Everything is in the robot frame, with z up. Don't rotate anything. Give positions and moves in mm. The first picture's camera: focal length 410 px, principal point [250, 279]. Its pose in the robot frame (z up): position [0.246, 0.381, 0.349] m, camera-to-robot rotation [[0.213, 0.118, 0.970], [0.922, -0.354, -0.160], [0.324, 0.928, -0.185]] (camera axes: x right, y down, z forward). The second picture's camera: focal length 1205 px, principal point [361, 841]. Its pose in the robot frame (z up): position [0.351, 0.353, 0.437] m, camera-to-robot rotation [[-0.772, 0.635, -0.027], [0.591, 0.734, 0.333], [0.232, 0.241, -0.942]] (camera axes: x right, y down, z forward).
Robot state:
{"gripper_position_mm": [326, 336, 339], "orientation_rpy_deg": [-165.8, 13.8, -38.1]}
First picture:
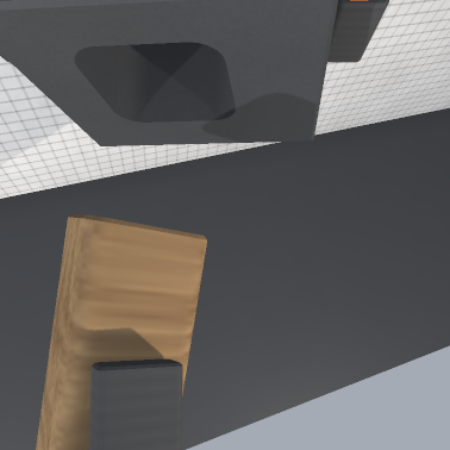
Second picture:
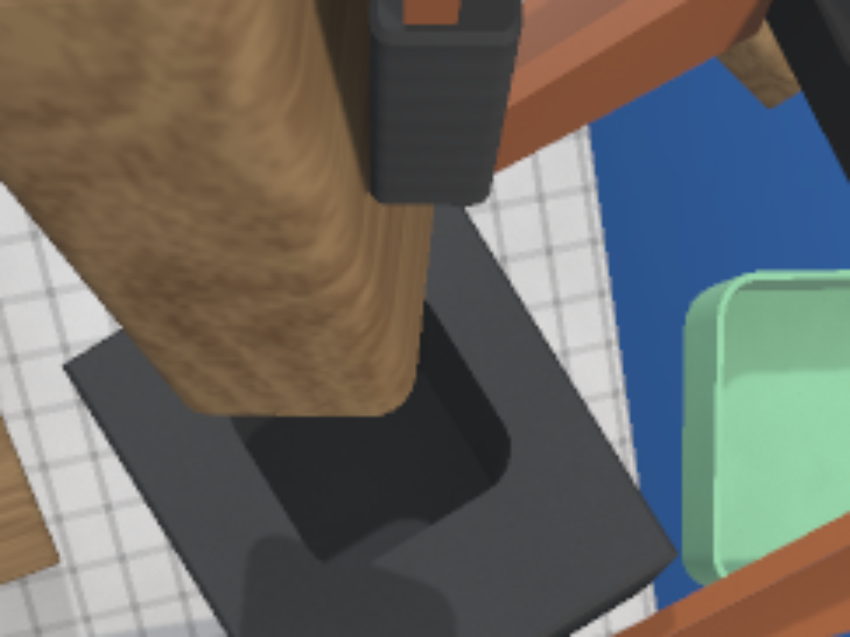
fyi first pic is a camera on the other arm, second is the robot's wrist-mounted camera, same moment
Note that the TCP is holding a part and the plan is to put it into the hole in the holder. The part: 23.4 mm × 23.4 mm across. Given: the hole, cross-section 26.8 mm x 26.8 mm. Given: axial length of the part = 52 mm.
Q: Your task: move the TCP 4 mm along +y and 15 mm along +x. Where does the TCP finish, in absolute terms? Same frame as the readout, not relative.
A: [341, 340, 339]
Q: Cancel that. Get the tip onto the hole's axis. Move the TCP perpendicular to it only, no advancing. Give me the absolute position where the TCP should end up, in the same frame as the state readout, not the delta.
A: [323, 342, 341]
